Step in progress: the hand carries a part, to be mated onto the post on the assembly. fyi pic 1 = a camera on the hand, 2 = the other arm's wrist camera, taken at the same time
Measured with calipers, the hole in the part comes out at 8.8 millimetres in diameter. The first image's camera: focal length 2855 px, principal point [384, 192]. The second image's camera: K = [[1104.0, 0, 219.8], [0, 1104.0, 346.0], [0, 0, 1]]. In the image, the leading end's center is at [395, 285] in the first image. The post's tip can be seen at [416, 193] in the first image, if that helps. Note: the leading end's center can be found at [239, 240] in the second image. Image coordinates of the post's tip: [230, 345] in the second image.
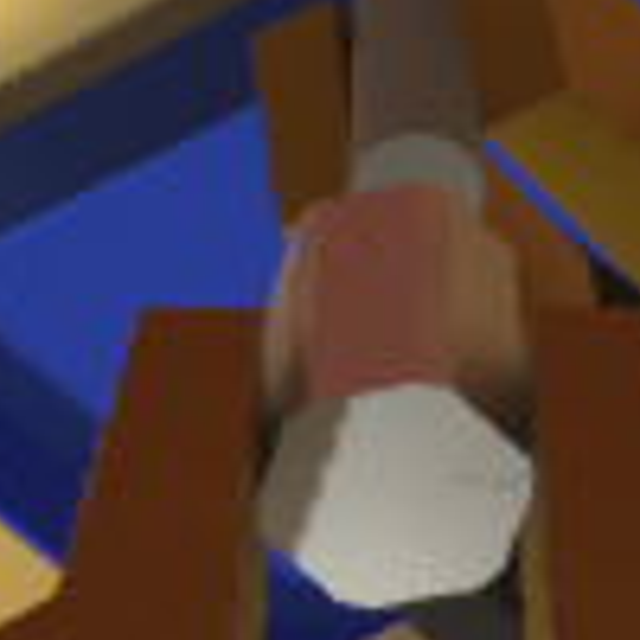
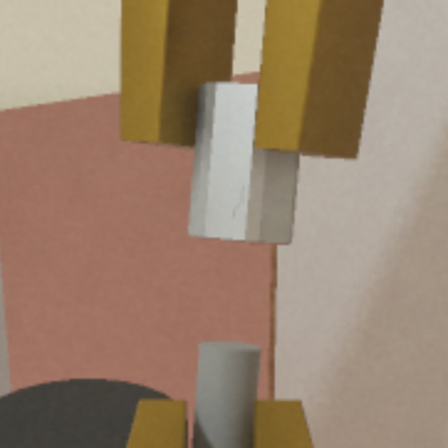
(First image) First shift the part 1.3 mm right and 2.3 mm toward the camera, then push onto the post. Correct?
Not yet. That move goes the wrong way. Shift the part 1.3 mm right and 2.3 mm away from the camera. Then push it straight on.
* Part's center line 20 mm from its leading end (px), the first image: [394, 492]
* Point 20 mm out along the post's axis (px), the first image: [418, 372]
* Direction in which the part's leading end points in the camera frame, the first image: [0.01, -0.51, 0.86]
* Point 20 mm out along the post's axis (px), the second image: [242, 200]
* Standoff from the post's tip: 14.5 mm
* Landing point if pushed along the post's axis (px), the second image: [230, 343]
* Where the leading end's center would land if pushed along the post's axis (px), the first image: [395, 161]
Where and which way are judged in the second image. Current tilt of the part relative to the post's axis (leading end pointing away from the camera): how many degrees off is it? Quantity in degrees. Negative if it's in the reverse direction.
0
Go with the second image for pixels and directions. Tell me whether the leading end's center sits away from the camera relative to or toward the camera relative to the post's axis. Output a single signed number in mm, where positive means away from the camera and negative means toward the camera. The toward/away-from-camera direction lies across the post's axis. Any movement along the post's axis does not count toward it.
2.6
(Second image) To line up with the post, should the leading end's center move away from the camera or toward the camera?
Toward
